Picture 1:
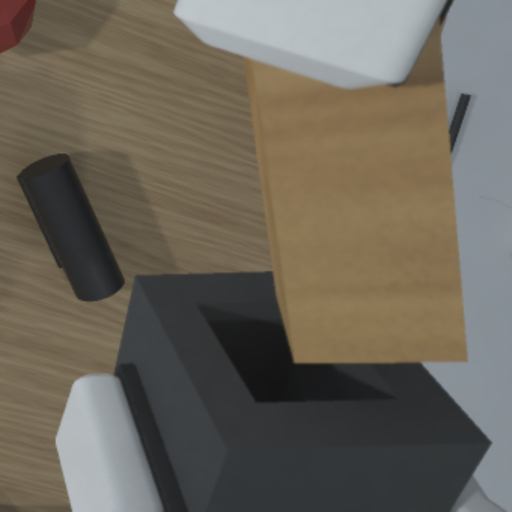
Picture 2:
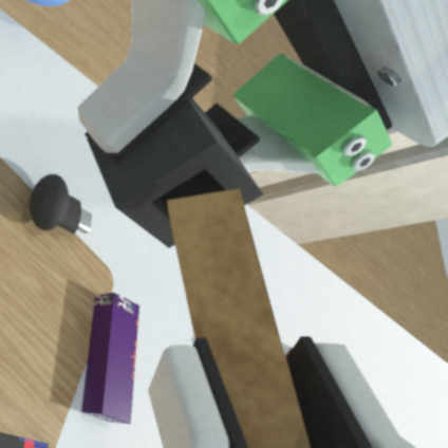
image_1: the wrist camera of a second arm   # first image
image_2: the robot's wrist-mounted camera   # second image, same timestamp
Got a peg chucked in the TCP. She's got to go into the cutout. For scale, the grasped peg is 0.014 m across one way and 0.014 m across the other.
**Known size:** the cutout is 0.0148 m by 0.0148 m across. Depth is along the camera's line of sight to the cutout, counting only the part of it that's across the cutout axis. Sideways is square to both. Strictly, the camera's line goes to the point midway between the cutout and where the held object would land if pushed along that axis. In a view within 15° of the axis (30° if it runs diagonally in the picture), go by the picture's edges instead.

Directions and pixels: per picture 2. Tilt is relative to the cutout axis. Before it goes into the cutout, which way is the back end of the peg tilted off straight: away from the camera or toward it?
The back end is tilted 16° away from the camera.

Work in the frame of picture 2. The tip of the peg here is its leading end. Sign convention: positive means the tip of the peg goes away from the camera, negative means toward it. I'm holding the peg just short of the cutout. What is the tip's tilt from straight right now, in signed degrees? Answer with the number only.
-16

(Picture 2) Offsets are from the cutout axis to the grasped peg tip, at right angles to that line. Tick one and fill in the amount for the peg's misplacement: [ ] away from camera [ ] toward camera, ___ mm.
Toward camera, 5.0 mm

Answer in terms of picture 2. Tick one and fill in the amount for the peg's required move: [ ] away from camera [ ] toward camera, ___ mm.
Away from camera, 5.0 mm

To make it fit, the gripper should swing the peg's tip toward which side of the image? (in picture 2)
Left

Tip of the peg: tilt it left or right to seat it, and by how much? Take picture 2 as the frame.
Left by 15°

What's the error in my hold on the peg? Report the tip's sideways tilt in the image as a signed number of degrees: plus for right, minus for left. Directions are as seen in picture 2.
15°

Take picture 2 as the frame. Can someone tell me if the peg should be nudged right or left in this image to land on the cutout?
It should be nudged left.

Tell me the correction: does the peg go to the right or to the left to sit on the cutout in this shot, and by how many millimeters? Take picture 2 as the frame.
To the left, 1.7 millimeters

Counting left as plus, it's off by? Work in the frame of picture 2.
-1.7 mm
